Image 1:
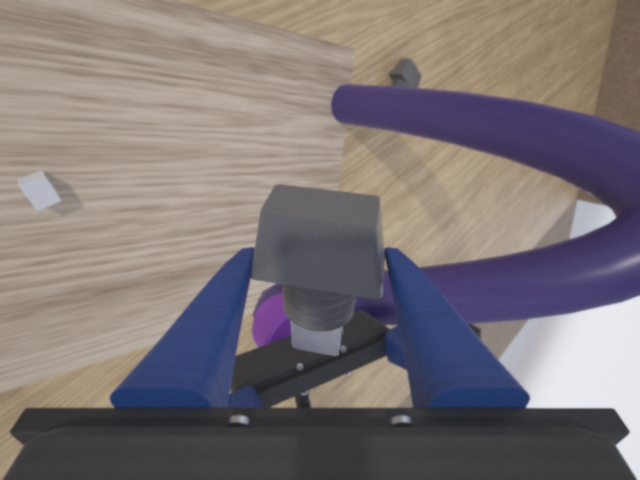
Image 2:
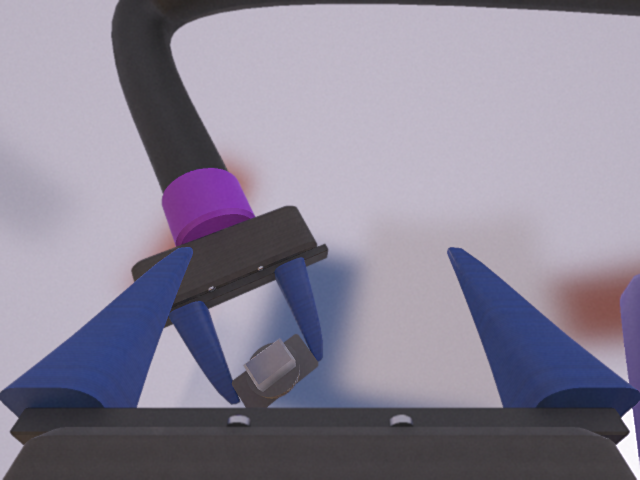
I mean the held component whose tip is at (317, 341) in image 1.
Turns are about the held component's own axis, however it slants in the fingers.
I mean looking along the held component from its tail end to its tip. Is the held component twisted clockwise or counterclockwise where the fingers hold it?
clockwise
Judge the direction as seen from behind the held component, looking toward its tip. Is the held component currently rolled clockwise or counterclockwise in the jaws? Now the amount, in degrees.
clockwise, 11°
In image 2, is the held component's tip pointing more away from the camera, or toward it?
toward
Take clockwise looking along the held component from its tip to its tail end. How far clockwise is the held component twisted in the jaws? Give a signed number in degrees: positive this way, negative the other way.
-11
